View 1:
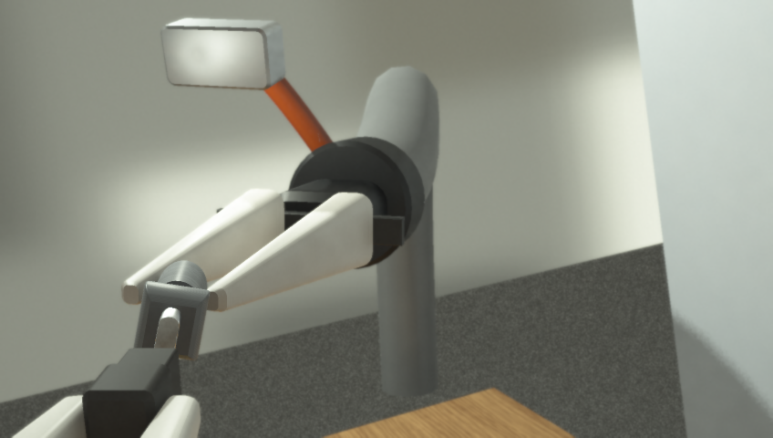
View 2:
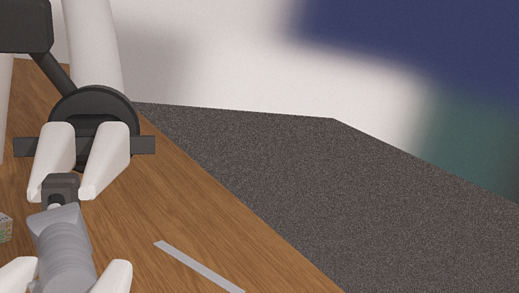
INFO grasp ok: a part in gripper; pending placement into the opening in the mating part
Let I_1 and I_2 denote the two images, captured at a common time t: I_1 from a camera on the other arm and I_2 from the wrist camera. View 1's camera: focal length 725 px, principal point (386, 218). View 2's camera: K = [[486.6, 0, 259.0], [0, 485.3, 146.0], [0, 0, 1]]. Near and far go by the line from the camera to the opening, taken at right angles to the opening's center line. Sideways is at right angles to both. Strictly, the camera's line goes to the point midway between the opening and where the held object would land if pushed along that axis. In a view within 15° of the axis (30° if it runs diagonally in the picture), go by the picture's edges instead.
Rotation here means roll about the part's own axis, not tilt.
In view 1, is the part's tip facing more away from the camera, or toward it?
toward

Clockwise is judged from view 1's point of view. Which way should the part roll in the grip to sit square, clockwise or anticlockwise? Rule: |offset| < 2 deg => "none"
anticlockwise

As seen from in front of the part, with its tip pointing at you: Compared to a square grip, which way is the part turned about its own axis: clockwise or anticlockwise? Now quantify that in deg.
clockwise, 11 deg

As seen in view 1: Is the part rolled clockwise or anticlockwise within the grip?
clockwise
